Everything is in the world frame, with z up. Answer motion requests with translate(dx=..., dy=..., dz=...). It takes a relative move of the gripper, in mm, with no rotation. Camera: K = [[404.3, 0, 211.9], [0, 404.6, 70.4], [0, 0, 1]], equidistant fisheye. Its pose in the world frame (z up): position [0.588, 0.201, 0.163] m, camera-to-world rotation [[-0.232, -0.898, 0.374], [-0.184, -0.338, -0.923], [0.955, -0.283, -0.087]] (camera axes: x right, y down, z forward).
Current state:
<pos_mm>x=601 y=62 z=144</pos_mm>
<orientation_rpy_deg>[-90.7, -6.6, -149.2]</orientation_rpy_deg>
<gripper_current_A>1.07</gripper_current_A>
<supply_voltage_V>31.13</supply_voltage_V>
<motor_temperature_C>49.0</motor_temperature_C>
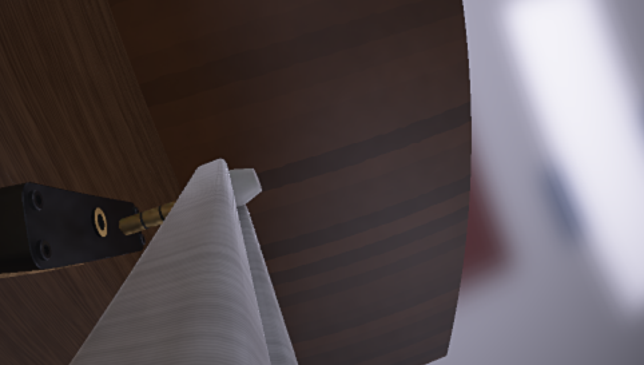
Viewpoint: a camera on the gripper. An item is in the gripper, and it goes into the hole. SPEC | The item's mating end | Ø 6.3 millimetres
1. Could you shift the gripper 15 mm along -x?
translate(dx=-15, dy=0, dz=0)
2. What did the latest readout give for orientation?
[-90.7, -6.6, -149.2]
